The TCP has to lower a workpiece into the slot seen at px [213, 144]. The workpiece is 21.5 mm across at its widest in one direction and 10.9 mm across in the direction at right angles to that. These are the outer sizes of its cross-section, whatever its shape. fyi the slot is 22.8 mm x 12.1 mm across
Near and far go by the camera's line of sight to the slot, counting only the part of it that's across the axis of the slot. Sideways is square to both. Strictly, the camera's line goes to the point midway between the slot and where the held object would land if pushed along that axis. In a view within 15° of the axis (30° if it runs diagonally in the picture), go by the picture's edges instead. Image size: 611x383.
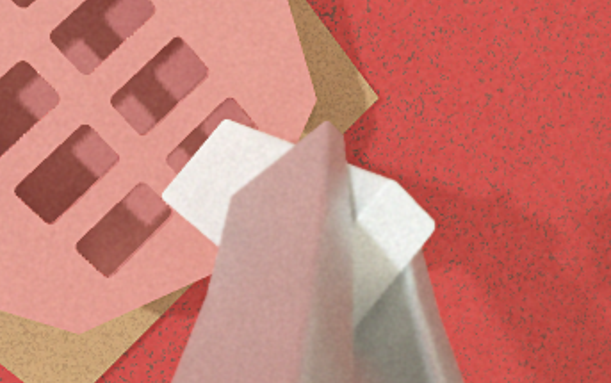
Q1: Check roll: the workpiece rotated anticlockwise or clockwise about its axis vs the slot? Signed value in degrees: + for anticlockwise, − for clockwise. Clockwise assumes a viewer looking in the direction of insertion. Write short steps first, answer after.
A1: Across its tip, its midline runs from [178, 211] to [243, 133]
Matched to the slot, that would run from [174, 208] to [247, 137]
So it's rolled about 6° anticlockwise
Final answer: +6
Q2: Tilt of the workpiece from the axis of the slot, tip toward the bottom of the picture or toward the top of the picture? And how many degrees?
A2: 1° up
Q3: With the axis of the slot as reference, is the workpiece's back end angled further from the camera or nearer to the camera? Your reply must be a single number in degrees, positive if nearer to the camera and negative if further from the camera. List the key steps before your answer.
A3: If it were straight, the workpiece would be seen about 19° from end-on
It's seen about 21° from end-on
Its back end leans 21 - 19 = 2° further from the camera, so its tip points nearer to the camera
Final answer: -2
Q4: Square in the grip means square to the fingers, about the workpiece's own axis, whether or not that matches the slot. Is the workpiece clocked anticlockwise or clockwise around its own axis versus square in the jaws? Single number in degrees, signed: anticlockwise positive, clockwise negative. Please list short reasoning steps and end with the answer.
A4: Across its tip, its midline runs from [178, 211] to [243, 133]
Square in the fingers, that would run from [178, 211] to [243, 133]
So it's rolled about 0°
Final answer: 0
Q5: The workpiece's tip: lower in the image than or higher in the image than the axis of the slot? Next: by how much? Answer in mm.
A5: 5.9 mm lower
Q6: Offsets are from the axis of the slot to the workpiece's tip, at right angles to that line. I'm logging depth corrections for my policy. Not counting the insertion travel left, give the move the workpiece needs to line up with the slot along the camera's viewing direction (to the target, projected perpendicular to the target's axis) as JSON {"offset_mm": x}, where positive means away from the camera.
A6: {"offset_mm": 5.9}
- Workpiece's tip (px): [211, 172]
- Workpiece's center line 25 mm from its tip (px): [254, 198]
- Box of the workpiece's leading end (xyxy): [159, 116, 261, 227]
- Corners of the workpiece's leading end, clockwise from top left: [225, 116], [261, 149], [197, 227], [159, 196]
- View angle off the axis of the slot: 18°
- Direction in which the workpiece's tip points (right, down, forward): [-0.39, -0.24, 0.89]
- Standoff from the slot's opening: 24.7 mm
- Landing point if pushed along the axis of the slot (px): [181, 156]
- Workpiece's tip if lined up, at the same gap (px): [246, 158]
